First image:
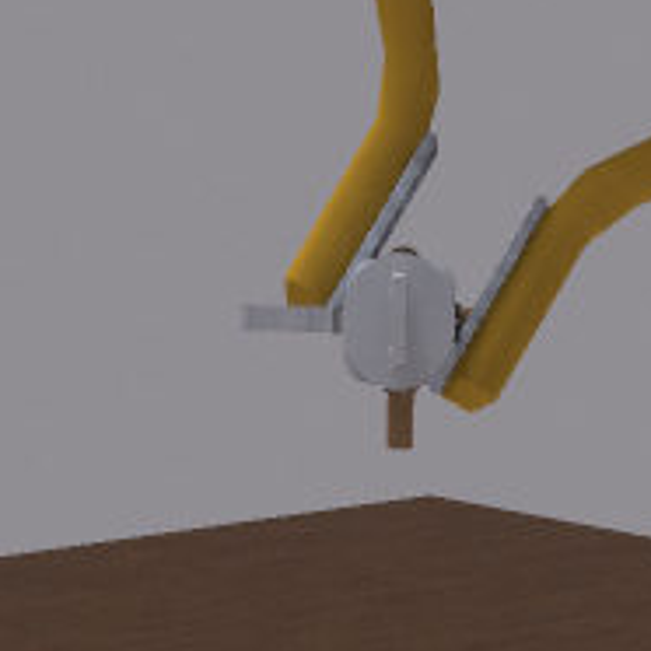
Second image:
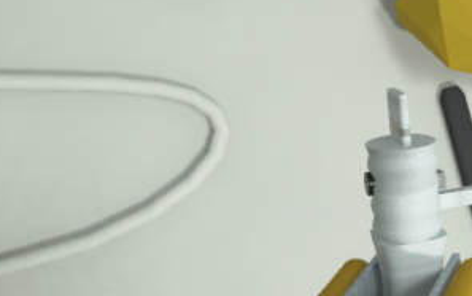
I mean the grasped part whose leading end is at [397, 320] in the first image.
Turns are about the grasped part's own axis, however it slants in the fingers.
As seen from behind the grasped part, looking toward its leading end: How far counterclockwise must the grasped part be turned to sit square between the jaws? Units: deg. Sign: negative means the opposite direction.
28
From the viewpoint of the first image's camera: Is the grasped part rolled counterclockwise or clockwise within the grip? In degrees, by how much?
counterclockwise, 28°
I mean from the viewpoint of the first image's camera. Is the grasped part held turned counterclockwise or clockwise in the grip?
counterclockwise
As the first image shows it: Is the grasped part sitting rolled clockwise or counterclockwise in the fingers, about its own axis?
counterclockwise
